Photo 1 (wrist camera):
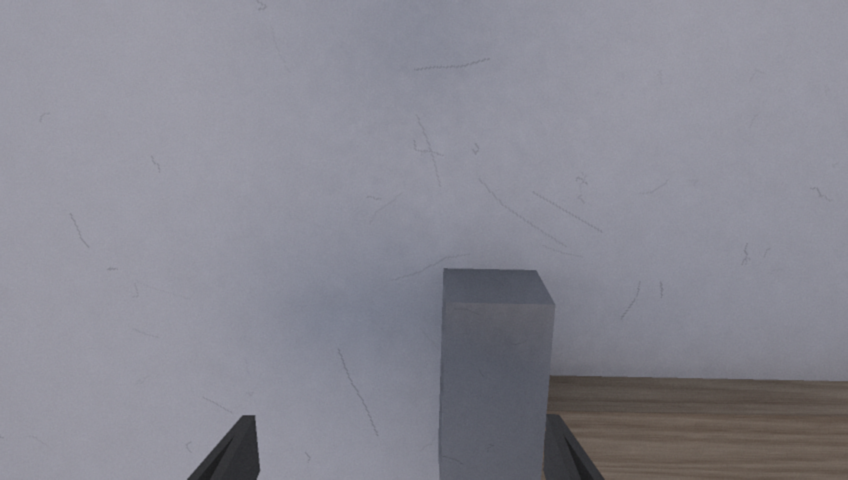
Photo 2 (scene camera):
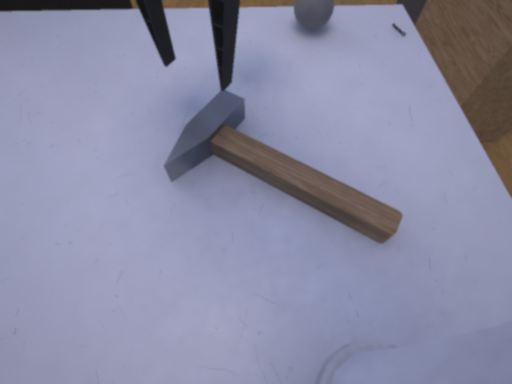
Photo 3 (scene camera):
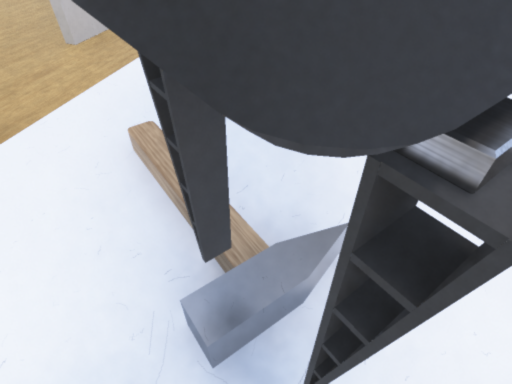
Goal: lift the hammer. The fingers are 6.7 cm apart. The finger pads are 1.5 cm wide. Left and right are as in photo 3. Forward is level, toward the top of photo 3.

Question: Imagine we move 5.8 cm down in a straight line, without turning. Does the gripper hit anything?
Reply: Yes.
